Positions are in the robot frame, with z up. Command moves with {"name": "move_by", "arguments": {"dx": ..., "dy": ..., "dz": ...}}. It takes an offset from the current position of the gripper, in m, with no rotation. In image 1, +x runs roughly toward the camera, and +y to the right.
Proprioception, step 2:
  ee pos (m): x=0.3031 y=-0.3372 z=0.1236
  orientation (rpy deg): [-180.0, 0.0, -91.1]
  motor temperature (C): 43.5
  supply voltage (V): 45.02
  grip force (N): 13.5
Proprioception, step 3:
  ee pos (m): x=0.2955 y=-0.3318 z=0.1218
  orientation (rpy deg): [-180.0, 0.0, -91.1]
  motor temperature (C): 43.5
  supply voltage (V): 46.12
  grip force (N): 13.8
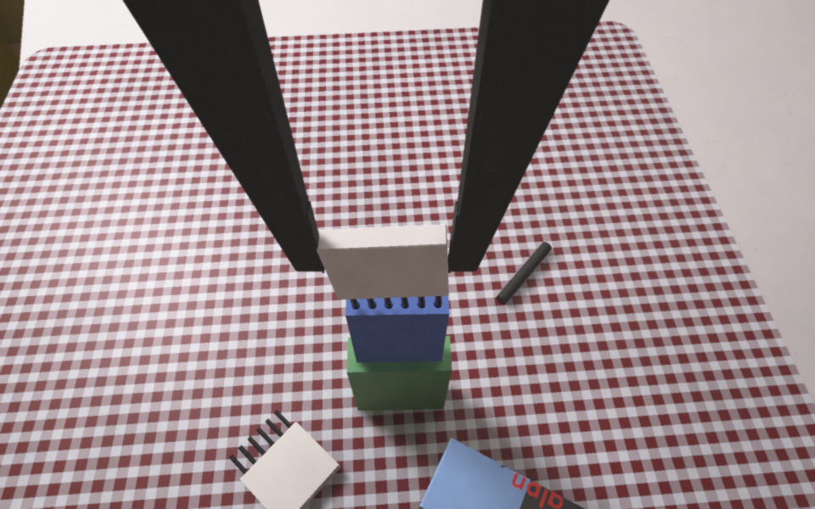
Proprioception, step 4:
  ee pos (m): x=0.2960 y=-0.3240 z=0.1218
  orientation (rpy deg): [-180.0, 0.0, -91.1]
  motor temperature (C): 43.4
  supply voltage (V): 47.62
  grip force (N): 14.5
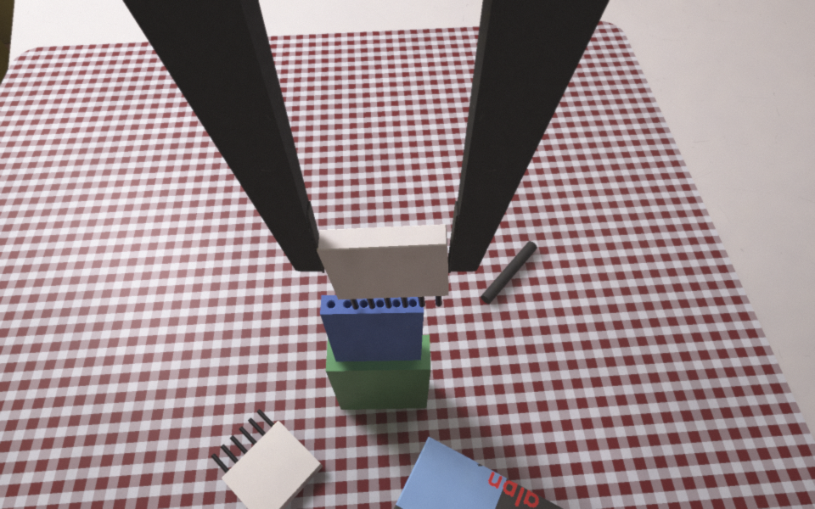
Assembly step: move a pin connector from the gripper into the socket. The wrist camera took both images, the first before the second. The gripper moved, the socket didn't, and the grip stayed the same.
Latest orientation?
[-180.0, 0.0, -91.1]
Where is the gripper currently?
x=0.2960 y=-0.3240 z=0.1218
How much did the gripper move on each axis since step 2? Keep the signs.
x=-0.0071 y=0.0132 z=-0.0018
